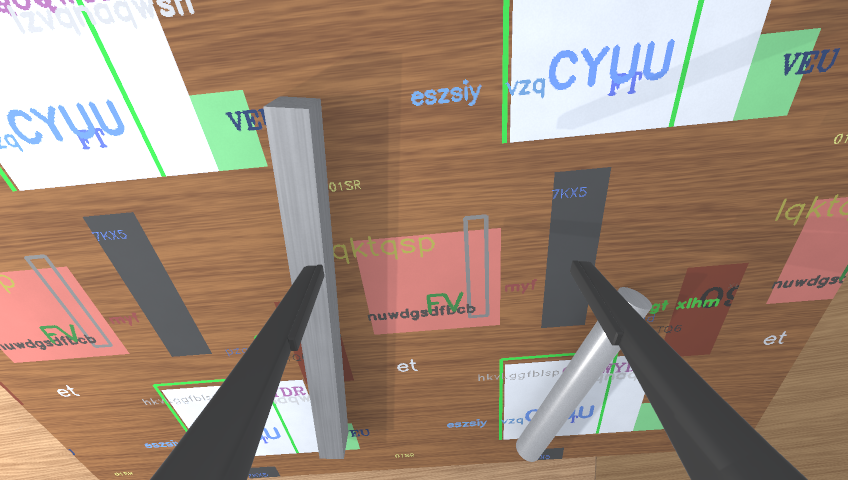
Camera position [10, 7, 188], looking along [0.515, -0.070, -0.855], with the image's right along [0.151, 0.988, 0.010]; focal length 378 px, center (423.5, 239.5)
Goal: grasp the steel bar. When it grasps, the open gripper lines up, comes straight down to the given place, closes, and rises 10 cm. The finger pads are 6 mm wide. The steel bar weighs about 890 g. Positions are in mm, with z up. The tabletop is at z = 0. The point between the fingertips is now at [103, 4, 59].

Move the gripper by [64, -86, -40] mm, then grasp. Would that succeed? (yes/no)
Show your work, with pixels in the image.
Open fingertips: [233, 333] and [402, 330]
Their height above the table: 18 mm
Way in: clear.
The fingers overlap it by 4 mm from their tips.
Width at the pads: 19 mm
Once gripped, the pads press on it head-on.
Weight: about 890 g
Center of mass: [320, 323], 0 mm horizontally from the middle of where it's gripped
The pads can hold that.
Answer: yes
